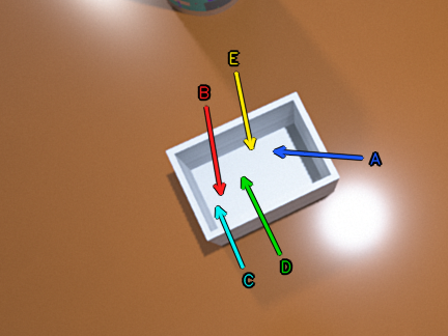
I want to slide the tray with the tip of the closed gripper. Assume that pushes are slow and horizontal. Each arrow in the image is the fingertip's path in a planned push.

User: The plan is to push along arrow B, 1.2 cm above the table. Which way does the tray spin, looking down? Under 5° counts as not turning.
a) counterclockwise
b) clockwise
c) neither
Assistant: a
